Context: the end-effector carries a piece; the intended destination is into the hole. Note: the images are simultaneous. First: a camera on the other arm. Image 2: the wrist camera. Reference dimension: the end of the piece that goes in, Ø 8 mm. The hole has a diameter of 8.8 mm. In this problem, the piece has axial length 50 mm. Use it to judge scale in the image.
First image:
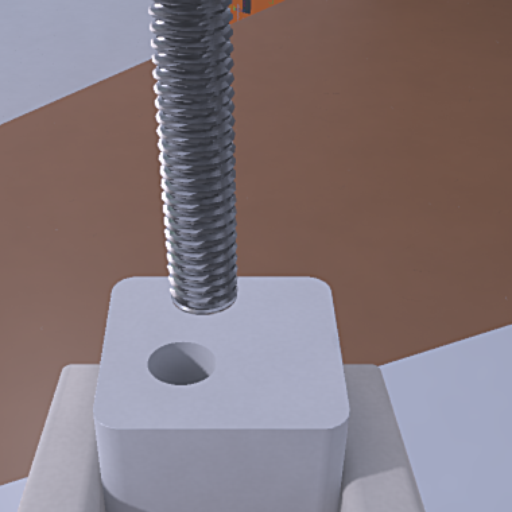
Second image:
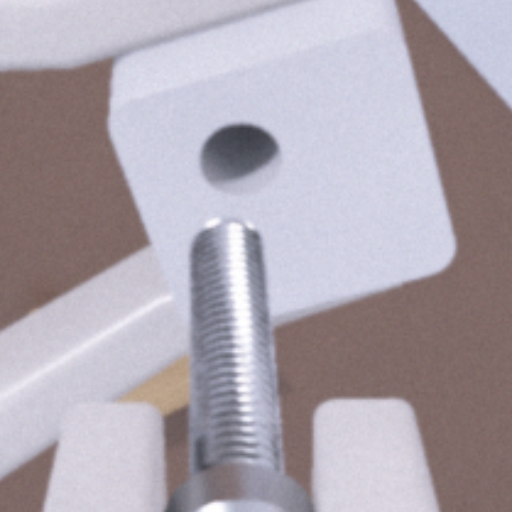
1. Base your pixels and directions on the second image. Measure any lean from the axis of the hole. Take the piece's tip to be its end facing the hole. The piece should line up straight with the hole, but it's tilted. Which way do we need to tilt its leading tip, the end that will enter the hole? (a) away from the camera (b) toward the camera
b
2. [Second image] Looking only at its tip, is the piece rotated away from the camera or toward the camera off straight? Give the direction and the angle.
Away from the camera, 2°
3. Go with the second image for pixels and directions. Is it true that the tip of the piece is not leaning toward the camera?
Yes
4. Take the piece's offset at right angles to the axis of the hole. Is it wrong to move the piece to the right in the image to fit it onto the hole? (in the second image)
No
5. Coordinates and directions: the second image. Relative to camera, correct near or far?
Near
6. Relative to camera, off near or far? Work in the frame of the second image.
Far
